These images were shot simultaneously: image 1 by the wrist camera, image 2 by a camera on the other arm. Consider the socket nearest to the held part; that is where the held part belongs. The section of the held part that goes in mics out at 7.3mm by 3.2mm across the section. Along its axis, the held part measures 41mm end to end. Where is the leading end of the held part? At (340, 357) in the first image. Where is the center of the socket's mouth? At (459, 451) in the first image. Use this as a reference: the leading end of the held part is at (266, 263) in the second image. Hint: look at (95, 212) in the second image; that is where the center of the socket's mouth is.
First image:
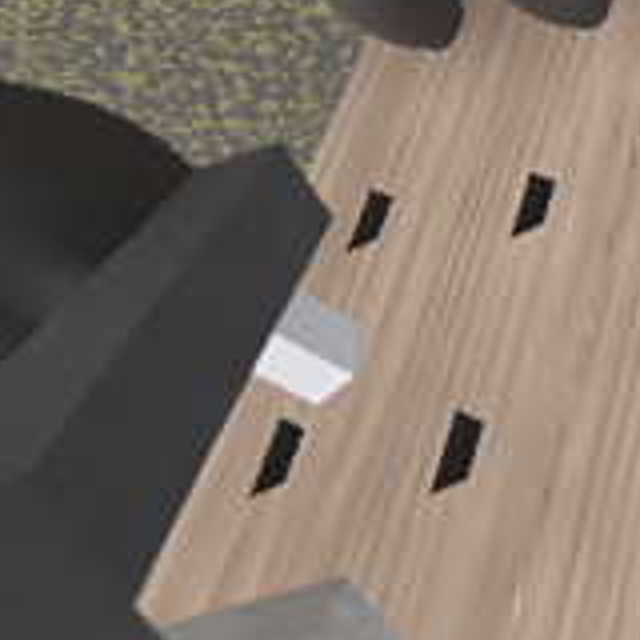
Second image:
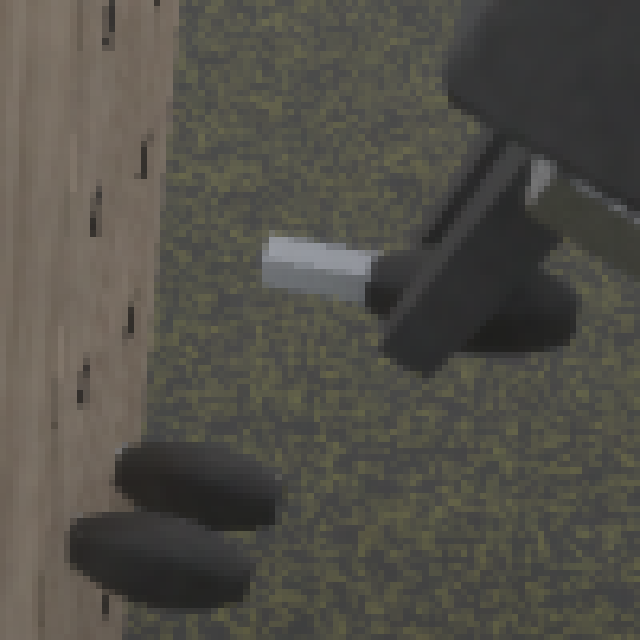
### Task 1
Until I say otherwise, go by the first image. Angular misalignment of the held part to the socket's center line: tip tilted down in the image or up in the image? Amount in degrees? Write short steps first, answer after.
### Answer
Tip at (340, 357)
30 mm back along its center line: (52, 199)
If it were straight, that would be at (51, 199)
The difference has a component of 0.3 px up in the image
At about 16.88 px/mm, that's 0.3 / 16.88 = 0.0 mm
Its back end leans asin(0.0 / 30) = 0° that way
Answer: 0°
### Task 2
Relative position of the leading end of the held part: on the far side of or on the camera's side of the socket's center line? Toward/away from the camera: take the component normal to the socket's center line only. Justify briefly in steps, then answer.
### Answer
The first image: tip at (340, 357), socket at (459, 451)
The second image: tip at (266, 263), socket at (95, 212)
Let g be the gap along the axis, d the offset away from the first image's camera, and s the offset downward in the first image
s ≈ -2.1 mm
In the first image it looks 12.8 mm out along the axis: 0.67 g + 0.74 d + 0.01 s = 12.8
In the second image it looks 22.9 mm out along the axis: 0.96 g + 0.26 d - 0.01 s = 22.9
Solving: g = 25.4 mm, d = -5.6 mm
Answer: Camera's side
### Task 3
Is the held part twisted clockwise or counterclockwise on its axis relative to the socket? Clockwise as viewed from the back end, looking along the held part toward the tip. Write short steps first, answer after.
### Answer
Across its tip, its midline runs from (336, 396) to (343, 320)
Matched to the socket, that would run from (324, 399) to (355, 317)
So it's rolled about 19° counterclockwise
Answer: Counterclockwise
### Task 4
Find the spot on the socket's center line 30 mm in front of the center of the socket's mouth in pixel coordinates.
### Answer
(246, 339)
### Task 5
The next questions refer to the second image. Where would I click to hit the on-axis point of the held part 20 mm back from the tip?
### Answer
(417, 290)
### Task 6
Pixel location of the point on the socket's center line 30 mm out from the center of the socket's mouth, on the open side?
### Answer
(311, 253)
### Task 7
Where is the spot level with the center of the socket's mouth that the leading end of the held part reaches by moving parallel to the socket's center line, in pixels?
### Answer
(81, 228)
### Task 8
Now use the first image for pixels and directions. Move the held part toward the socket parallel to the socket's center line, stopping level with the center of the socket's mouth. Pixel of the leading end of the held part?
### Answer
(508, 450)
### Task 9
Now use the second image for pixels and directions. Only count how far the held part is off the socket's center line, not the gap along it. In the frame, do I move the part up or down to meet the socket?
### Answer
up
